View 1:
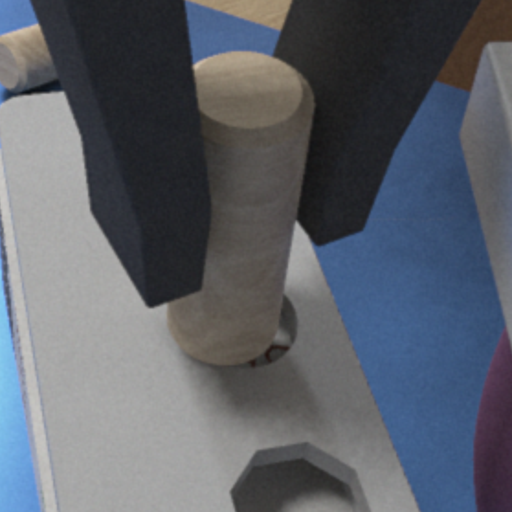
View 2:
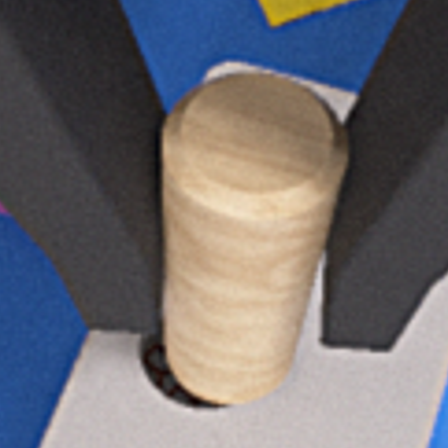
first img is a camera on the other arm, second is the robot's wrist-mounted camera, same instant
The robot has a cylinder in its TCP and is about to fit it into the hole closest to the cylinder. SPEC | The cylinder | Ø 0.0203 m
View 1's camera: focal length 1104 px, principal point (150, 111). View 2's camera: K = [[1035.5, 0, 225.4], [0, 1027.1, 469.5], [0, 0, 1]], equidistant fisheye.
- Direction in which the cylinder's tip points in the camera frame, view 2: [-0.05, 0.29, 0.95]
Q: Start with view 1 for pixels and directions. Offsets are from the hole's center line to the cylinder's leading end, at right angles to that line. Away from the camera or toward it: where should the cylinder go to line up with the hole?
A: Away from it
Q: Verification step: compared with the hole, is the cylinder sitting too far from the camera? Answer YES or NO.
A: NO
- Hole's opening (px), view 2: (205, 347)
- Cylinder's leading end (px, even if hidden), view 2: (230, 349)
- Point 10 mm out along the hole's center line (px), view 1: (246, 284)
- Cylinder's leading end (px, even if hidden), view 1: (221, 323)
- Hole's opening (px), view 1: (240, 318)
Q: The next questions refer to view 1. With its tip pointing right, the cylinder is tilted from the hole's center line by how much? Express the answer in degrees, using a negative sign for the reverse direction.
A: 2
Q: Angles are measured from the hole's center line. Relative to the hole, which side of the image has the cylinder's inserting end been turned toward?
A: Right
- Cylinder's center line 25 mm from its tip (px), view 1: (230, 235)
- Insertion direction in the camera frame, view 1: [-0.05, 0.73, 0.68]
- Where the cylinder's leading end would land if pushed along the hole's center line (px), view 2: (230, 350)
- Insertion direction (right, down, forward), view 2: [0.00, 0.30, 0.96]
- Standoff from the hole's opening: 1 mm
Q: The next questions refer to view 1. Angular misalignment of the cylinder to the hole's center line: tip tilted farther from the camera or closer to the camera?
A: Farther
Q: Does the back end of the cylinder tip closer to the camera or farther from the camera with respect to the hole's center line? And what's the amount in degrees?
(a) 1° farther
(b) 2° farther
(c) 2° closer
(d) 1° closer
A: c
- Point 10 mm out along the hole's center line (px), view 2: (204, 320)
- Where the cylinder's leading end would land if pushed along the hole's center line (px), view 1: (221, 325)
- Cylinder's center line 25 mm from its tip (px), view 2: (239, 275)
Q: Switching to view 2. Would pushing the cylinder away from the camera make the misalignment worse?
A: No
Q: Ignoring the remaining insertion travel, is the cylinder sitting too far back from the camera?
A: No.
